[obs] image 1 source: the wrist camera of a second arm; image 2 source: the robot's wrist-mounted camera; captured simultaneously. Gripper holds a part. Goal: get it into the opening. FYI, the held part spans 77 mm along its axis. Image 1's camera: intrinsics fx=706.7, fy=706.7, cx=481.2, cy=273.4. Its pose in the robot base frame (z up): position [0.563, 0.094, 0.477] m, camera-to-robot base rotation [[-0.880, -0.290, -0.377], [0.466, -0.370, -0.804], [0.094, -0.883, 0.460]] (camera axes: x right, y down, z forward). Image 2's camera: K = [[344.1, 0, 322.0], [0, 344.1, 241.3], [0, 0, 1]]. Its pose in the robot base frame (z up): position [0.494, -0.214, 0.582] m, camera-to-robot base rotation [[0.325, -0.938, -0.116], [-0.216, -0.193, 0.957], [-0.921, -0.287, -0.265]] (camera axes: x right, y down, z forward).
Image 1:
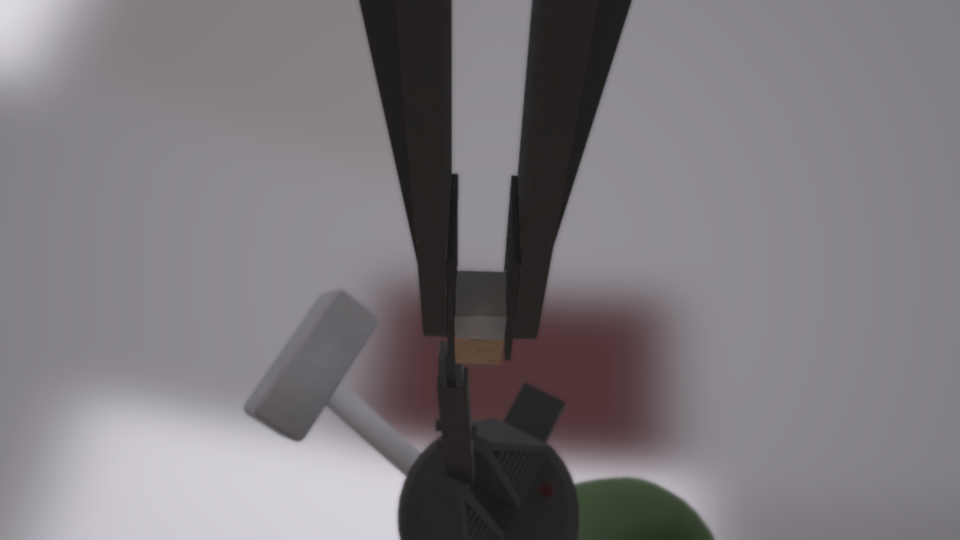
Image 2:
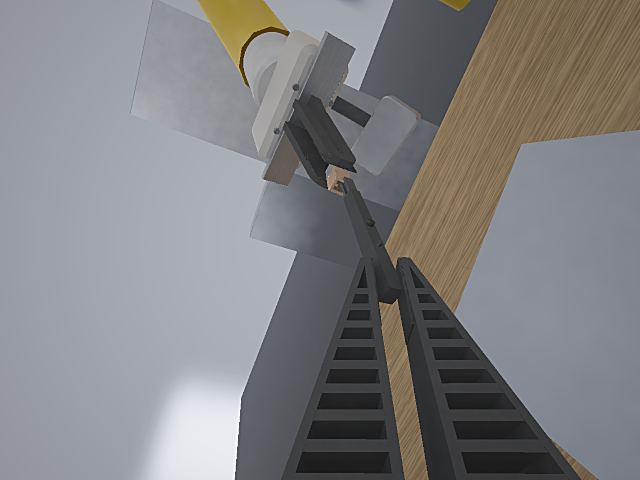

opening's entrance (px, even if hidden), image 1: (478, 343)
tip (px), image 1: (450, 350)
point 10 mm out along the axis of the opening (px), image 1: (477, 360)
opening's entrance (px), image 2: (340, 186)
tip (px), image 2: (346, 181)
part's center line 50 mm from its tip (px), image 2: (371, 245)
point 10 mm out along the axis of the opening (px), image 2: (341, 195)
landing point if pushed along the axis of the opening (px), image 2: (345, 177)
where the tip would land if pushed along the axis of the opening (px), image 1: (449, 341)
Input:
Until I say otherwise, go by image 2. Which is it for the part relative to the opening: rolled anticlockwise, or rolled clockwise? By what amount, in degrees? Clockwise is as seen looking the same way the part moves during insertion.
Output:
anticlockwise, 2°
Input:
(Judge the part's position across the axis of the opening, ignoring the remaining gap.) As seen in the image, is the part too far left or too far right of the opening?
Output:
Too far right
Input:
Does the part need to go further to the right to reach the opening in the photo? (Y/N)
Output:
N
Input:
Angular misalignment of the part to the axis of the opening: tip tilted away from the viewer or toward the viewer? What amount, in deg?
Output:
toward, 6°
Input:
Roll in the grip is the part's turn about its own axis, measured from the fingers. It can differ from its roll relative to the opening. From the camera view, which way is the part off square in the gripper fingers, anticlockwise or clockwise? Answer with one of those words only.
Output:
clockwise
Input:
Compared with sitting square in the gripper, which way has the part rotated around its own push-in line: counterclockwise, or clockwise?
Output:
It has rotated clockwise, by 27 degrees.
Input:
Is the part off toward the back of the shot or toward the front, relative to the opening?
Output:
Toward the front
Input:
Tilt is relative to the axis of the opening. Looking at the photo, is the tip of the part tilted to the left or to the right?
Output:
To the left.
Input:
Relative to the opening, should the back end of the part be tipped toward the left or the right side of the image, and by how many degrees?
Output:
Toward the left side, 4 degrees
